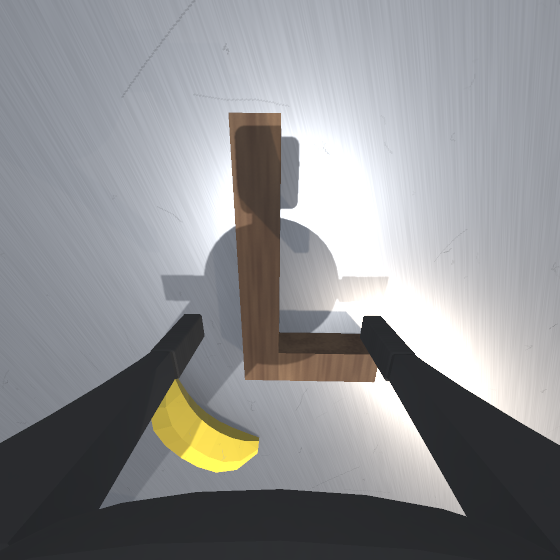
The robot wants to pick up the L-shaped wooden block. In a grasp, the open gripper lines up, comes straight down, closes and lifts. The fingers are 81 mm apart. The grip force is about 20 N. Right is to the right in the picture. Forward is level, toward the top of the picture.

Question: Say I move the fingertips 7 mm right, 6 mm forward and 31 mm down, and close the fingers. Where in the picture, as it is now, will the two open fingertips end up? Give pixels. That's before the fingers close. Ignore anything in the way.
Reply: (229, 292) and (354, 293)

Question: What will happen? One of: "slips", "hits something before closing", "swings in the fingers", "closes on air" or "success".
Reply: success
